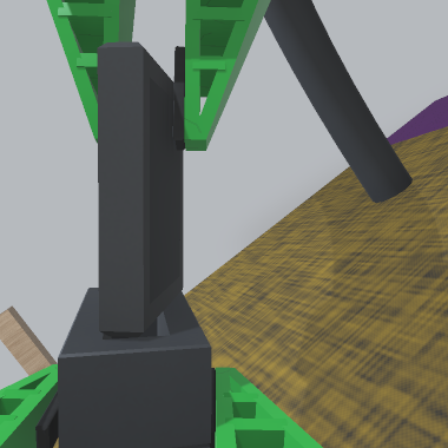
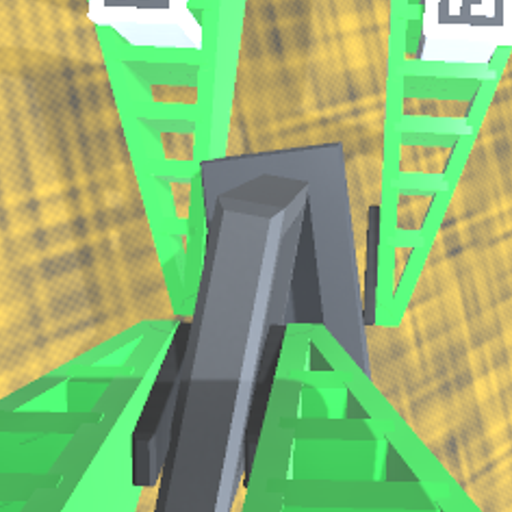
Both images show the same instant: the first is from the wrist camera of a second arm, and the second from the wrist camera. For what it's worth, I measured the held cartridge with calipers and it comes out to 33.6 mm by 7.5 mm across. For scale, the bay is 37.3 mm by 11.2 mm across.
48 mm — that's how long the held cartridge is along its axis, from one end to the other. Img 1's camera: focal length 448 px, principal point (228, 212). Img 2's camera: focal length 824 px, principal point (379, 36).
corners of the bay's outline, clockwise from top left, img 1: (111, 291), (157, 289), (169, 335), (102, 339)
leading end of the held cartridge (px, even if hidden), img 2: (268, 279)
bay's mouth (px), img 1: (135, 309)
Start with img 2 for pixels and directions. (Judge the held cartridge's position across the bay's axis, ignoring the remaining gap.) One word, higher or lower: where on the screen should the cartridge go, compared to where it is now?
lower
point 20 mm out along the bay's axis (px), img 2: (275, 333)
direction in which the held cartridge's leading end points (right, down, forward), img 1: [-0.01, 1.00, 0.04]
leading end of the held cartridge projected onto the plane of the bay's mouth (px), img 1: (148, 314)
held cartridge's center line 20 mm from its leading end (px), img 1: (148, 213)
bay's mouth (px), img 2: (287, 303)
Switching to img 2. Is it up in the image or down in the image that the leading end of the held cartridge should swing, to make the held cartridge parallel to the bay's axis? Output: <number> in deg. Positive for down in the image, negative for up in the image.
0
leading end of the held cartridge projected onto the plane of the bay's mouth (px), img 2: (268, 279)
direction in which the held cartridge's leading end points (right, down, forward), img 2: [-0.03, 0.11, 0.99]
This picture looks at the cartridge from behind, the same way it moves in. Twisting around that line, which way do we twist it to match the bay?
Counterclockwise.
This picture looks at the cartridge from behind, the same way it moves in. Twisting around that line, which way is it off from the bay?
Clockwise.
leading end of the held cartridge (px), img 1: (148, 312)
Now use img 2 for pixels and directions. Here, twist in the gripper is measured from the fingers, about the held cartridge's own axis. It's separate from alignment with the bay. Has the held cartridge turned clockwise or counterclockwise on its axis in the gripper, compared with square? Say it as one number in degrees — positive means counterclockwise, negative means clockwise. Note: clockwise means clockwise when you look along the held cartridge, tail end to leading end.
-8
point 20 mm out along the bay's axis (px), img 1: (134, 214)
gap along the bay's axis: 0 mm
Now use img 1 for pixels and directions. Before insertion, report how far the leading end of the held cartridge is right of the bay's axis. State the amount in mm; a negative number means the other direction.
3
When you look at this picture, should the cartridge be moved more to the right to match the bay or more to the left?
left
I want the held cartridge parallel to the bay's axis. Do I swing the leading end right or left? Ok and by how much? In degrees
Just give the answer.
0 degrees
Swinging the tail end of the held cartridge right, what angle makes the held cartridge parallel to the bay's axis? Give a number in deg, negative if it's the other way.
0
